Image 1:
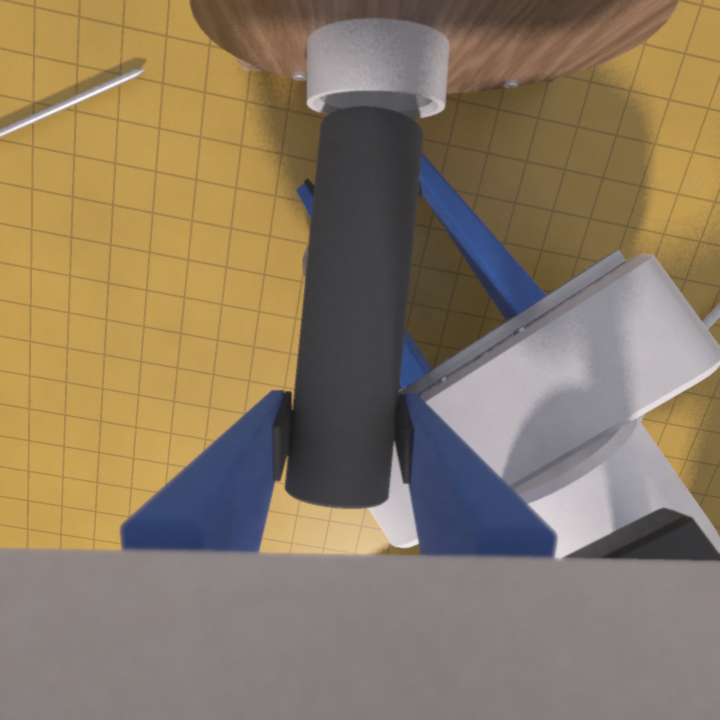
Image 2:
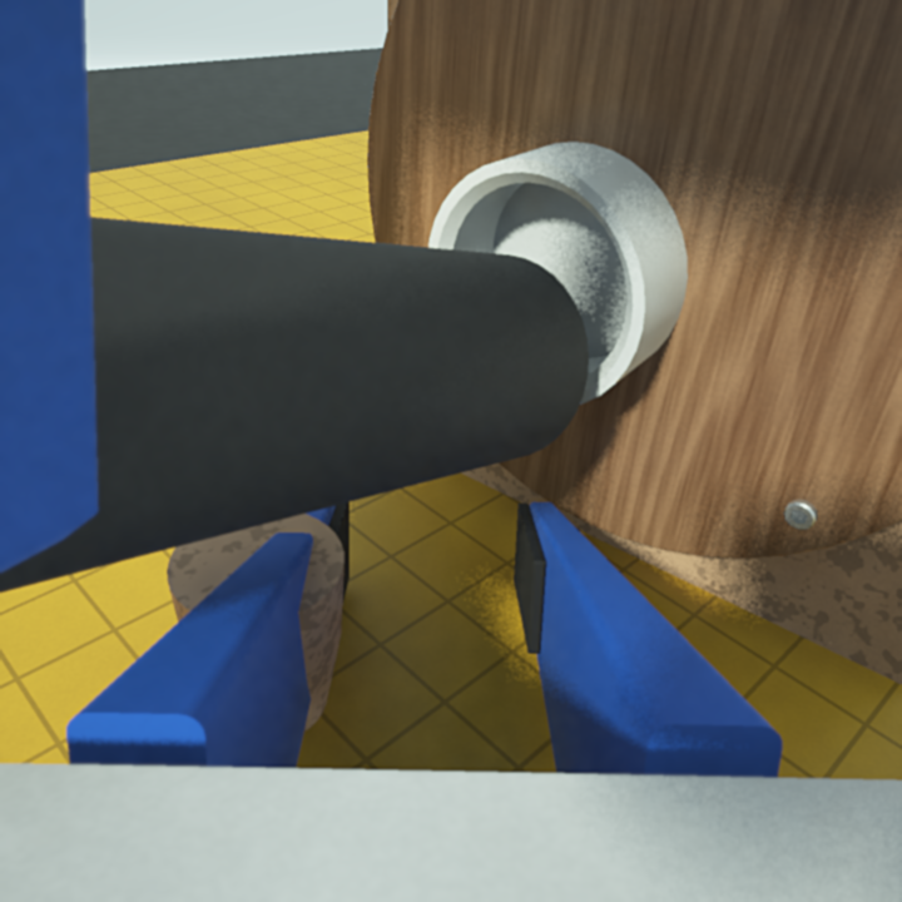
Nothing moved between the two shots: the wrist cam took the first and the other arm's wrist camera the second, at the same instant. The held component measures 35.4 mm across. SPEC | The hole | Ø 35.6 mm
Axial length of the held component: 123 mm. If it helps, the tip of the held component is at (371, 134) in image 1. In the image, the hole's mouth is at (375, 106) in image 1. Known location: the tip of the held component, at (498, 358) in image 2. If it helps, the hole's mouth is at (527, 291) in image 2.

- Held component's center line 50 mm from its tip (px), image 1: (357, 279)
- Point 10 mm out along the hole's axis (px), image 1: (374, 140)
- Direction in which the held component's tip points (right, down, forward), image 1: [0.10, -1.00, 0.01]
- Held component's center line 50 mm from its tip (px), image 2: (274, 377)
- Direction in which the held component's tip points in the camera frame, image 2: [0.61, -0.14, 0.78]
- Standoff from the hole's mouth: 6.4 mm
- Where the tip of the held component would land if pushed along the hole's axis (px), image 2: (518, 346)
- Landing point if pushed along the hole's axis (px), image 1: (372, 113)
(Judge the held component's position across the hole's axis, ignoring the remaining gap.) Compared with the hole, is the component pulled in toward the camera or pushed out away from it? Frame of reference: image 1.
Pushed out
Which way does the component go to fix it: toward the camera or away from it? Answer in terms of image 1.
Toward the camera, 10.6 mm.
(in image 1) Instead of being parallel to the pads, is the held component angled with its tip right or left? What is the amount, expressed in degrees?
Right, 4.1 degrees
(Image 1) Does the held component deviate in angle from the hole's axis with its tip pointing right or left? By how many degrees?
Right, 3.4 degrees
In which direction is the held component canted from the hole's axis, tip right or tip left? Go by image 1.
Right
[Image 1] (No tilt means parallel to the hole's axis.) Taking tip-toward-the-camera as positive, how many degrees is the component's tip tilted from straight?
-16.8 degrees
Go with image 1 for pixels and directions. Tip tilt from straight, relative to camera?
16.8° away from the camera.
